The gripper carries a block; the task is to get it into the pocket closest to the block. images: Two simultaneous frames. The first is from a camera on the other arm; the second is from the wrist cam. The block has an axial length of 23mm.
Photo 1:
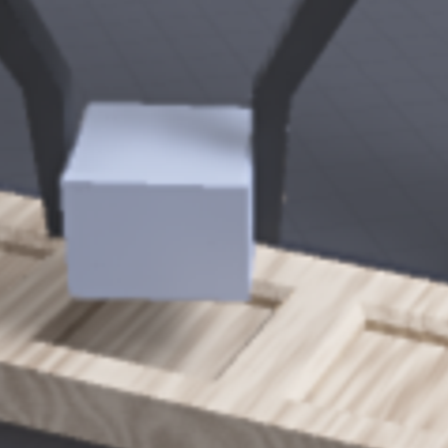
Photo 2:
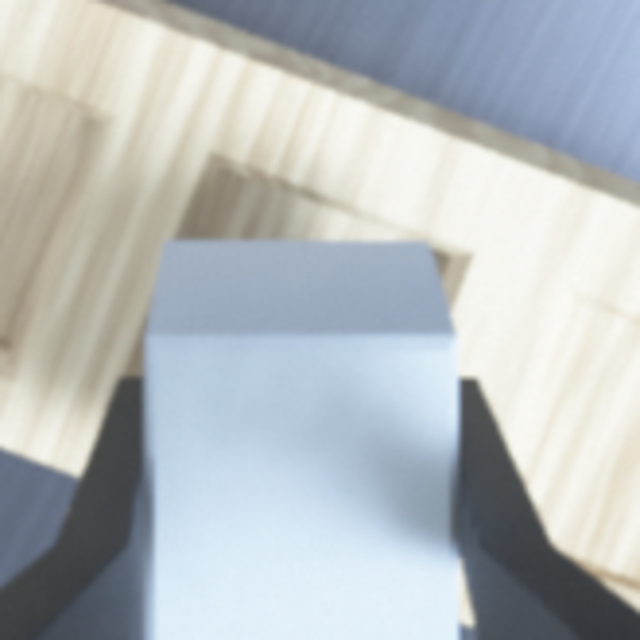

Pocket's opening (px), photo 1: (168, 313)
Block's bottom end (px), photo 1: (169, 260)
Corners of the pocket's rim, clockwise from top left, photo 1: (45, 336), (130, 258), (283, 290), (209, 373)
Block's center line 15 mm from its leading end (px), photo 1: (166, 181)
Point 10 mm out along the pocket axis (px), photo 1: (165, 262)
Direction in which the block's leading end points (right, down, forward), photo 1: [-0.07, 0.85, 0.52]
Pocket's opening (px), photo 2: (291, 334)
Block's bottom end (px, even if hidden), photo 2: (296, 367)
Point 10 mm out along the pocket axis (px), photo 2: (292, 380)
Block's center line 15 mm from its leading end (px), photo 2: (299, 448)
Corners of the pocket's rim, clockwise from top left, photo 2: (218, 172), (454, 262), (364, 497), (128, 407)
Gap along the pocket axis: 9.6 mm
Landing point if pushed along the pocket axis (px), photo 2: (294, 324)
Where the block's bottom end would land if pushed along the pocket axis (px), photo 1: (171, 309)
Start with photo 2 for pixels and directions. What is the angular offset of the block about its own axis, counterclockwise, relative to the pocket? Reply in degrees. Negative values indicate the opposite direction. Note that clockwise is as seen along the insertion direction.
21
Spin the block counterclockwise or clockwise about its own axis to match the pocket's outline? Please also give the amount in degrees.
21° clockwise
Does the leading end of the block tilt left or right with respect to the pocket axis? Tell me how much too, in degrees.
0°
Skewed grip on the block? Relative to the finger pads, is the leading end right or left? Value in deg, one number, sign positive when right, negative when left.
0
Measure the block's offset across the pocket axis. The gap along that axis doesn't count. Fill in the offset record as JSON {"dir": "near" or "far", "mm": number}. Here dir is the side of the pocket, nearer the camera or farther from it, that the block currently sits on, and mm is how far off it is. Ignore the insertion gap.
{"dir": "near", "mm": 1.2}
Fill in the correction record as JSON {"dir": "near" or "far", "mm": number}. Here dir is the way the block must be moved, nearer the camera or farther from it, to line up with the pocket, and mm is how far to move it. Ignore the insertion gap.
{"dir": "far", "mm": 1.2}
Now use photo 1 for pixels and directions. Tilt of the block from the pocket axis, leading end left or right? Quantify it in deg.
0°
